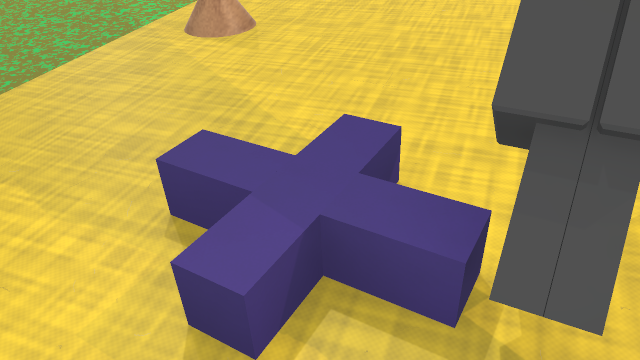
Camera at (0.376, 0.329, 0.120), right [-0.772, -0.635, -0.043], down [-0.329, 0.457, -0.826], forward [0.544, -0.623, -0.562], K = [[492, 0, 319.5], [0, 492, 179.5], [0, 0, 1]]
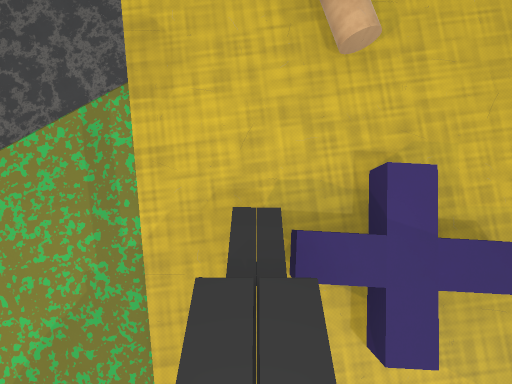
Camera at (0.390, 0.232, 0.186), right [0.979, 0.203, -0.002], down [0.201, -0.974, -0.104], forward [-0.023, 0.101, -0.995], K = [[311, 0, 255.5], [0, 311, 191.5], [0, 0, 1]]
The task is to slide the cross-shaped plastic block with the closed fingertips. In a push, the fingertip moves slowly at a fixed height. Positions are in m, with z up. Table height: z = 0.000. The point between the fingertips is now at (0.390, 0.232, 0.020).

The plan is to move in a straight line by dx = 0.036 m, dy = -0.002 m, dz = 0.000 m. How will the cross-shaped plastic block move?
It slides along with almost no turn.

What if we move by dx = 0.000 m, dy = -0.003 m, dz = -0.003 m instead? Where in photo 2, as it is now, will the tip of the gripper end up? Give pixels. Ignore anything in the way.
(255, 228)
